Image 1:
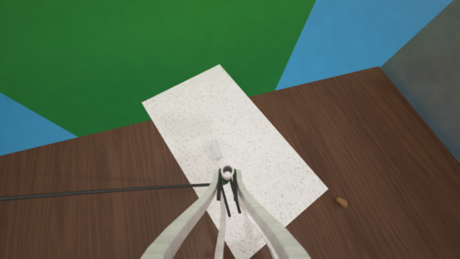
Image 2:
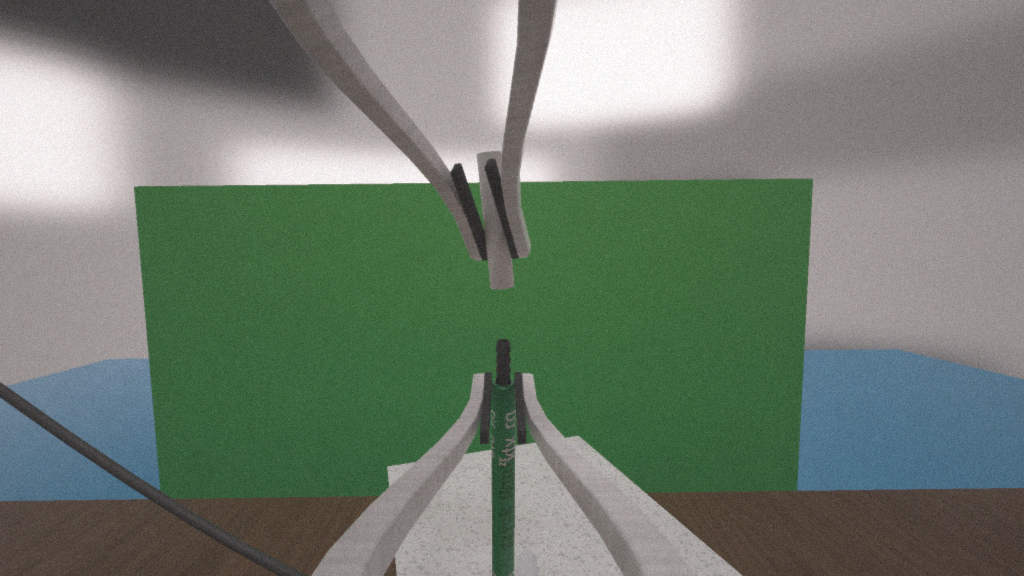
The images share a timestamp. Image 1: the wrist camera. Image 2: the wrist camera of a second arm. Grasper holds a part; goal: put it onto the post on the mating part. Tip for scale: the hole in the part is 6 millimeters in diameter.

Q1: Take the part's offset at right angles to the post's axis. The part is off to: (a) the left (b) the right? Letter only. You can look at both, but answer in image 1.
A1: a

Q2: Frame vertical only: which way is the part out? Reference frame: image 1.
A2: Toward the top

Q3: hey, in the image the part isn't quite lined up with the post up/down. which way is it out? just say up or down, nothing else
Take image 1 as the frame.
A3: up

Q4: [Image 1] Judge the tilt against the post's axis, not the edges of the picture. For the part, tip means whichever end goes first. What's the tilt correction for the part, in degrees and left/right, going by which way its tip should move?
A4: 5° left
